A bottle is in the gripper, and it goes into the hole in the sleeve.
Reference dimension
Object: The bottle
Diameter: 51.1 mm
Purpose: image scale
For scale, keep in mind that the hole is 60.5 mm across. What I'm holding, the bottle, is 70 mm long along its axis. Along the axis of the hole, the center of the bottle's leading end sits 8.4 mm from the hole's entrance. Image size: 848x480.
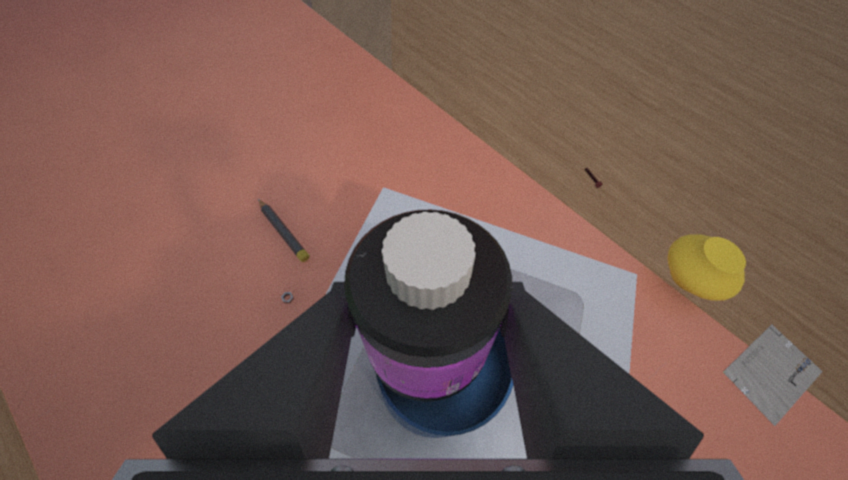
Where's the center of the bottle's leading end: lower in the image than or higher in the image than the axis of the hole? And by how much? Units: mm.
higher, 4.8 mm
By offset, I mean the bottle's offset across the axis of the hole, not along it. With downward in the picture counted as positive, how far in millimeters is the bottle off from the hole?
-4.8 mm
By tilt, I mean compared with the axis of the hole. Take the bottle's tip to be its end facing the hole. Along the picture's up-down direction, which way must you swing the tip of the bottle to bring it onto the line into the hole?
Upward
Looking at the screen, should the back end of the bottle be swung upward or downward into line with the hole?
downward
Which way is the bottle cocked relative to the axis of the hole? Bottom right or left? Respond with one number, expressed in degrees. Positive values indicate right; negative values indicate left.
4
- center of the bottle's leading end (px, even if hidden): [427, 338]
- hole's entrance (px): [445, 354]
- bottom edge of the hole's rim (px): [447, 431]
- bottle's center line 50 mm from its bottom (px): [428, 283]
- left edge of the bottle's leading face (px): [372, 339]
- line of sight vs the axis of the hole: 14°
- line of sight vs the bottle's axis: 20°
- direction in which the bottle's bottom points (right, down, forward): [-0.01, 0.58, 0.81]
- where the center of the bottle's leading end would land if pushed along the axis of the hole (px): [426, 343]
